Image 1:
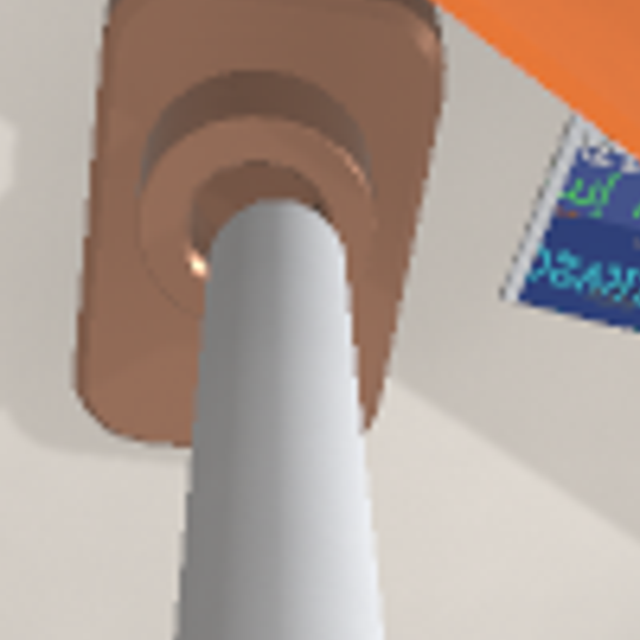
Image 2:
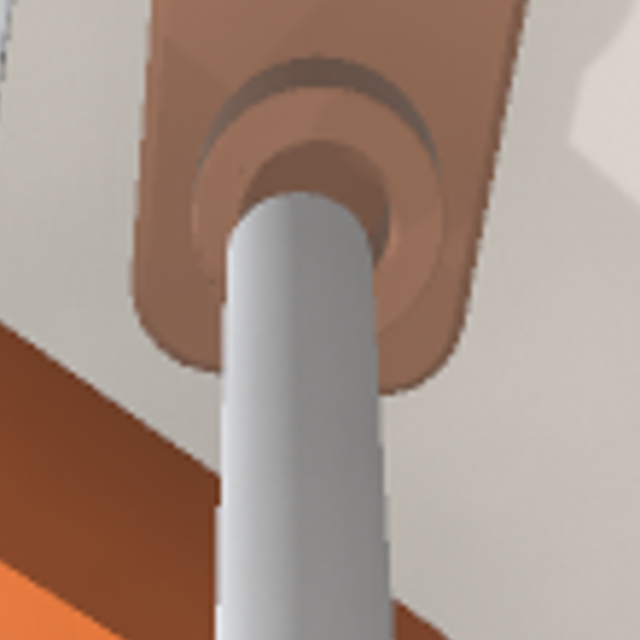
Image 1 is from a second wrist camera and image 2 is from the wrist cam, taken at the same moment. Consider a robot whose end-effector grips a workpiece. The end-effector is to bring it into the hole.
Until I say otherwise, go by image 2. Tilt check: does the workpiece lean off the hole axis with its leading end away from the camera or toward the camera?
toward

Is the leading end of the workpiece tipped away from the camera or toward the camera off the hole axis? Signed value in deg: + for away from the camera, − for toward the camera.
-12
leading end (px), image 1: (276, 267)
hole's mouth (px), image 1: (256, 230)
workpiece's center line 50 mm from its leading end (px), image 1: (277, 448)
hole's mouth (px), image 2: (319, 225)
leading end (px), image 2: (299, 262)
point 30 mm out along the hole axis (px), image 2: (323, 330)
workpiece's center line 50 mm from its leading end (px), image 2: (303, 579)
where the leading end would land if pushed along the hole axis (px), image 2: (298, 232)
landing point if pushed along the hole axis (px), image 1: (276, 225)

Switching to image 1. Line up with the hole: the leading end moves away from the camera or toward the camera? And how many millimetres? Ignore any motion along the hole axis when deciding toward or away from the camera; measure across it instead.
away, 0.7 mm

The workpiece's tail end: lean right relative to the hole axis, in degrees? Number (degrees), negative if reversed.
0

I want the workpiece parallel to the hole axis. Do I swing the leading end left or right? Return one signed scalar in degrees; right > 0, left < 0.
0
